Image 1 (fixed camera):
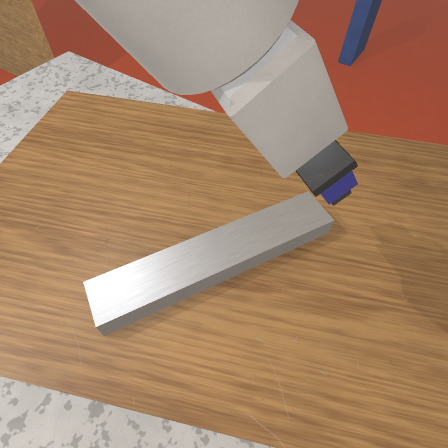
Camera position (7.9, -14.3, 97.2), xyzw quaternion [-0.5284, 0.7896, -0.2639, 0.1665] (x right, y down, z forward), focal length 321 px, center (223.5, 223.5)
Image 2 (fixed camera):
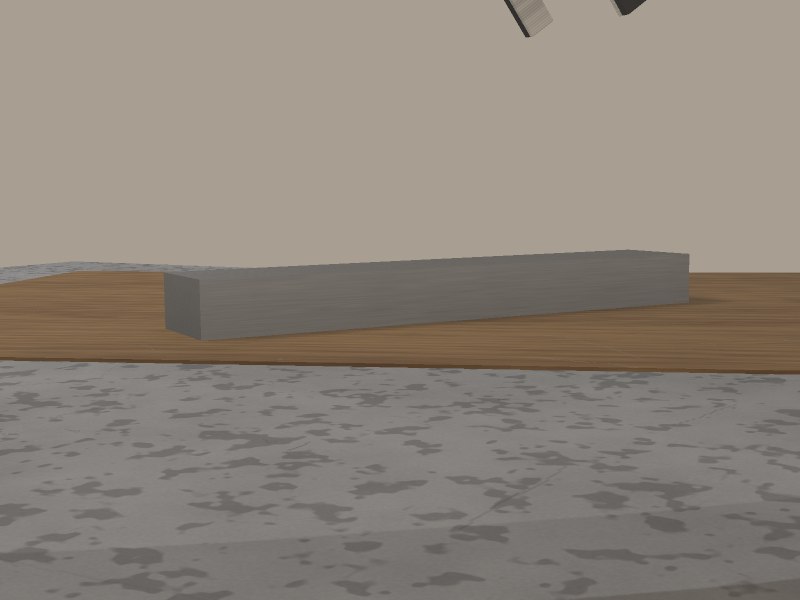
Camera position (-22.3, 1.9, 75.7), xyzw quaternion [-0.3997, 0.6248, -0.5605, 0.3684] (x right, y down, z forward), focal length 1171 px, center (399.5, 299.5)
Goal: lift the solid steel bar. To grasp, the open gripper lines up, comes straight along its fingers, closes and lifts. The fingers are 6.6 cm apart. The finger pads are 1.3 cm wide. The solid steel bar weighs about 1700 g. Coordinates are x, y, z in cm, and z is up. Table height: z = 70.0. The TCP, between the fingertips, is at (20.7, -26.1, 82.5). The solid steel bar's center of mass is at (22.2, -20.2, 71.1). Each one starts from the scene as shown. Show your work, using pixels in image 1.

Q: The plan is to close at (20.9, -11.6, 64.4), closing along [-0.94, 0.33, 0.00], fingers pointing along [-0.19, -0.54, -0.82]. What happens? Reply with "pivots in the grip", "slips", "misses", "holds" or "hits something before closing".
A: Open fingertips: (147, 296) and (141, 360)
Their height above the table: -5.6 cm
Way in: a finger hits the table at (87, 272).
Answer: hits something before closing

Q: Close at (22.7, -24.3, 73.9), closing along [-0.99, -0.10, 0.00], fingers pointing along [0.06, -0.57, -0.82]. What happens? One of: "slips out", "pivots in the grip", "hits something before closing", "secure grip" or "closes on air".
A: Open fingertips: (239, 195) and (278, 247)
Their height above the table: 3.9 cm
Way in: clear.
Between the pads: nothing. They close 1.6 cm short of it.
Answer: closes on air
